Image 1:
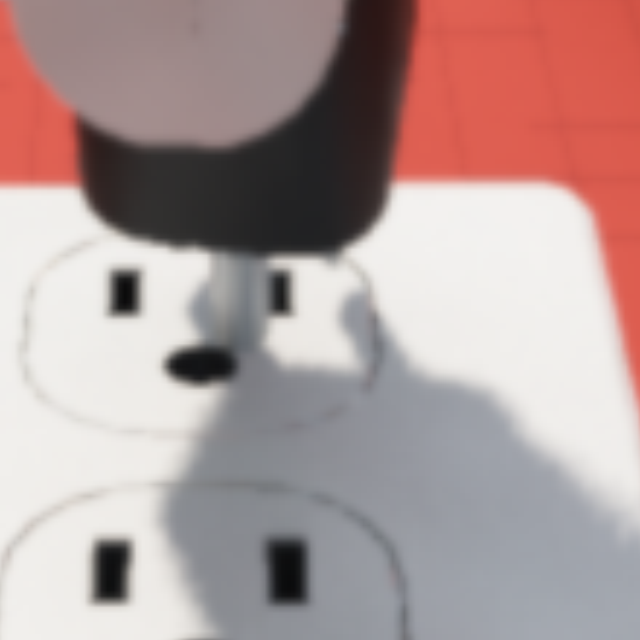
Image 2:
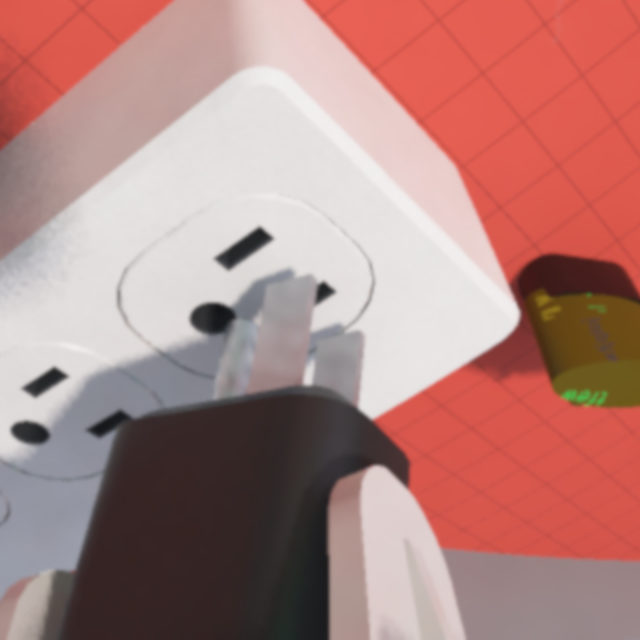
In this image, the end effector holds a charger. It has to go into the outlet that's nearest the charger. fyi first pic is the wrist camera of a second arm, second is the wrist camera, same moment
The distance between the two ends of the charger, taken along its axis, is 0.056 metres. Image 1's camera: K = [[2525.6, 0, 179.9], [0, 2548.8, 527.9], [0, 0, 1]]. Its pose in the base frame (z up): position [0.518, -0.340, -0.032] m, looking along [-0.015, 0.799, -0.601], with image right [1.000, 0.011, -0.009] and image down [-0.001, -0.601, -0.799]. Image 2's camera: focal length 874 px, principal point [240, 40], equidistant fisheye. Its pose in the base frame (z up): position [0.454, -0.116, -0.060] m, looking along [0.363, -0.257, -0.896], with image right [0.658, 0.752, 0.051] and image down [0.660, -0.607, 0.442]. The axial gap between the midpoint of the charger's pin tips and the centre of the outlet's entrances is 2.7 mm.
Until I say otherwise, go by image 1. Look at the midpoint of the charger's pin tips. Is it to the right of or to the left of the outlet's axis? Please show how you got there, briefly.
Leading end at [250, 280], outlet at [200, 325]
Gap along the axis ≈ 2.7 mm
Pushed straight in, it lands at [250, 309]
Its miss has a component of 50.1 px to the right
Scale that way ≈ 12.07 px/mm
Offset = 50.1 / 12.07 = 4.2 mm
Answer: Right

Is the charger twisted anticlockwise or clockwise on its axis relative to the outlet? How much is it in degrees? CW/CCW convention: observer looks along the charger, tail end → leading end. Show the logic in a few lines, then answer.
Across its leading end, its midline runs from [166, 271] to [336, 290]
Matched to the outlet, that would run from [164, 281] to [337, 280]
So it's rolled about 9° clockwise
Answer: 9° clockwise

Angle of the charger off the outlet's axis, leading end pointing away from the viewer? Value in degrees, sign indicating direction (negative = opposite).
16

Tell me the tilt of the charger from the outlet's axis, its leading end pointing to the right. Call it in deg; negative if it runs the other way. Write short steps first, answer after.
Leading end at [250, 280]
10 mm back along its center line: [251, 194]
If it were straight, that would be at [251, 173]
The difference has a component of 0.8 px to the left
At about 12.54 px/mm, that's 0.8 / 12.54 = 0.1 mm
Its tail end leans asin(0.1 / 10) = 1° that way, so its leading end points to the right
Answer: 1
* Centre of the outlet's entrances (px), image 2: [246, 296]
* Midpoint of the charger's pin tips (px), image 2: [283, 317]
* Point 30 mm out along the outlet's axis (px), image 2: [262, 486]
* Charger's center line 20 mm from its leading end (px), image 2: [259, 454]
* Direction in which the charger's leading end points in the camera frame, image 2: [0.16, -0.59, 0.79]
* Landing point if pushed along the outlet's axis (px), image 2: [281, 303]

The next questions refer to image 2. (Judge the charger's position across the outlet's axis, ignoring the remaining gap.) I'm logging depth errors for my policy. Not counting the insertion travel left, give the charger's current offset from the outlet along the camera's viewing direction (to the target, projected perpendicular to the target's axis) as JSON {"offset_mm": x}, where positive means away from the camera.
{"offset_mm": 1.9}

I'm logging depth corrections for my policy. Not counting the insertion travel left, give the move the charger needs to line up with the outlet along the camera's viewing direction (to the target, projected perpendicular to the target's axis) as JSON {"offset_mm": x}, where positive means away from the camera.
{"offset_mm": -1.9}
